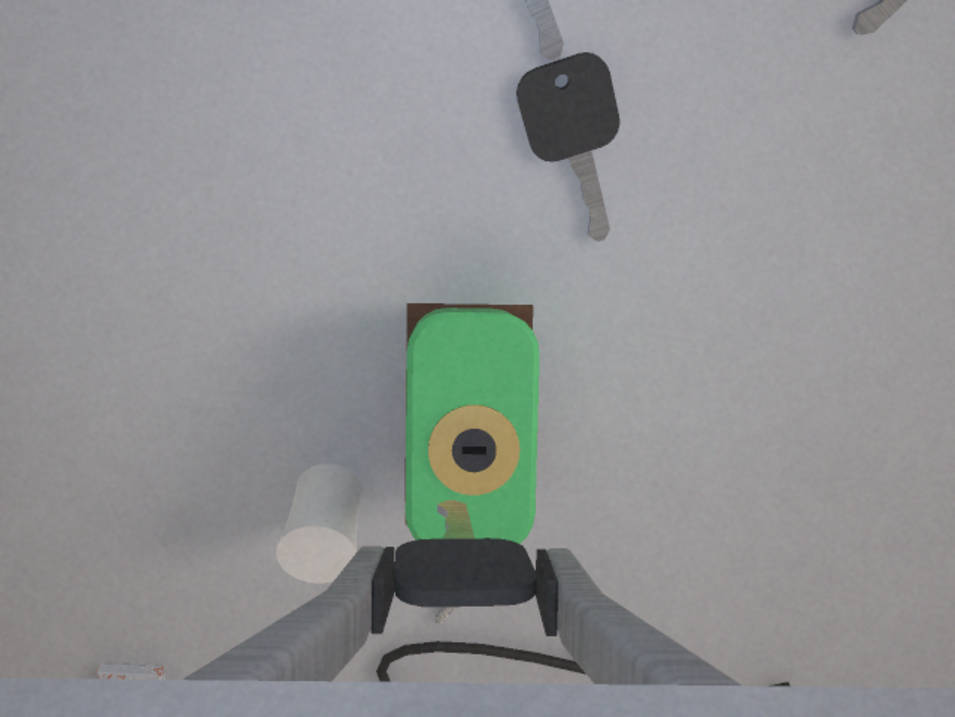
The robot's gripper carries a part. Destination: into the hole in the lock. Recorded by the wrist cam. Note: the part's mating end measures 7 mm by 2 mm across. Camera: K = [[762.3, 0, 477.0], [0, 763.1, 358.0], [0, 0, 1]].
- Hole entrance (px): [474, 450]
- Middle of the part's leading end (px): [450, 504]
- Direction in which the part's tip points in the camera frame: [-0.09, -0.11, 0.99]
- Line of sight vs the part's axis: 18 degrees
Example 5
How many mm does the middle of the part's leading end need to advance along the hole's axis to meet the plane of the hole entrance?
Unclear from nearly end-on: probably 26 to 49 mm. A side view would settle it.
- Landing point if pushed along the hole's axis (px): [449, 470]
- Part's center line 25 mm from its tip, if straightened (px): [452, 539]
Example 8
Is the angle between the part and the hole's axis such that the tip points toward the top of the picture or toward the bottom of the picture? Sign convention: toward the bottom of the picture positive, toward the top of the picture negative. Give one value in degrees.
0
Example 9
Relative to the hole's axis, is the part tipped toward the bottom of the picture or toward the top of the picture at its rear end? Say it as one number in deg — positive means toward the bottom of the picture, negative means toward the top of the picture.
0
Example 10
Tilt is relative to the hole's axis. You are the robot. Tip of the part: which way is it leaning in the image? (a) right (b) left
b
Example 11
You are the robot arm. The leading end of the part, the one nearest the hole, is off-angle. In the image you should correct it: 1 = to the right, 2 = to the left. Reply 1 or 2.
1
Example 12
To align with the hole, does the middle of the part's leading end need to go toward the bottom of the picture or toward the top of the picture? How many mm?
6 mm up
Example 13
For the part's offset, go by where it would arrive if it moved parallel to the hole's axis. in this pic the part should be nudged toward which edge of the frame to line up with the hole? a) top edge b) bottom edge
a
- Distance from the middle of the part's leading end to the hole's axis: 9 mm
